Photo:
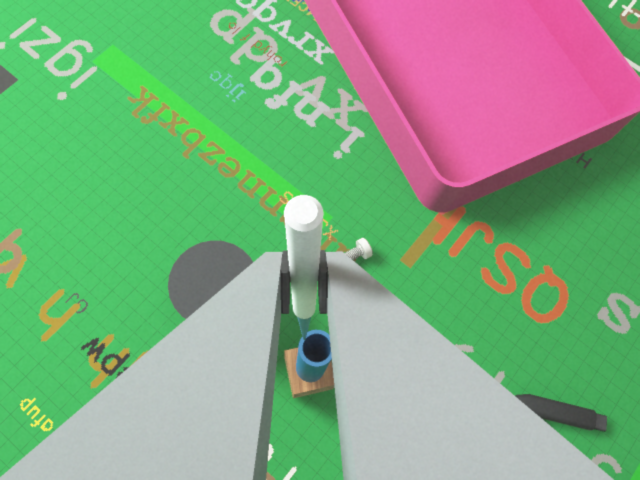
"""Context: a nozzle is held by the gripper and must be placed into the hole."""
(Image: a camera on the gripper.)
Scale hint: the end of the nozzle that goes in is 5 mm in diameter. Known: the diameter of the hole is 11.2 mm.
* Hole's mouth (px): (316, 347)
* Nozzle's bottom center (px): (304, 338)
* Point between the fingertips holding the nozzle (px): (304, 269)
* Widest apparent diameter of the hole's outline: 29 px
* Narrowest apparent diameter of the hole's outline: 29 px
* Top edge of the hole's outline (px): (316, 333)
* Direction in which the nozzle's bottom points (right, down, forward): [-0.03, 0.32, 0.95]
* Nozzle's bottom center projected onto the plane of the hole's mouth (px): (303, 342)
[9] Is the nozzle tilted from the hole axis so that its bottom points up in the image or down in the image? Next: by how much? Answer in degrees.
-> 1.1° up
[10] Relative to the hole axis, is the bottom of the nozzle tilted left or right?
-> Right
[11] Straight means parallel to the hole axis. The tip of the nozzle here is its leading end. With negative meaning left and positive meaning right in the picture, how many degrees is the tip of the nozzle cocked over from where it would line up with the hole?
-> 1.9°
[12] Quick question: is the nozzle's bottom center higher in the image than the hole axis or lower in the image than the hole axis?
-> Higher
